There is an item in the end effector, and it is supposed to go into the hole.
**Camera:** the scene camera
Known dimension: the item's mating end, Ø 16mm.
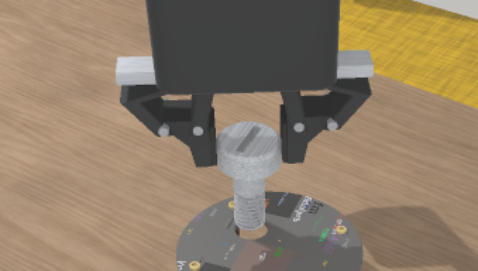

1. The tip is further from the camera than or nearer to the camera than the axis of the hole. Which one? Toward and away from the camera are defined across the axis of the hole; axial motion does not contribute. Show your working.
Tip at [249, 220], hole at [251, 228]
Gap along the axis ≈ 2.9 mm
Pushed straight in, it lands at [249, 225]
Its miss has a component of 3.5 px further from the camera
Scale that way ≈ 1.27 px/mm
Offset = 3.5 / 1.27 = 2.8 mm
Answer: further
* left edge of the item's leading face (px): [235, 220]
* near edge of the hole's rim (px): [251, 239]
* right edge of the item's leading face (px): [264, 220]
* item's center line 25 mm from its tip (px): [249, 182]
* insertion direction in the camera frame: [-0.02, 0.70, 0.72]
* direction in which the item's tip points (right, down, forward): [-0.05, 0.66, 0.75]
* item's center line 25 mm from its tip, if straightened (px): [248, 180]
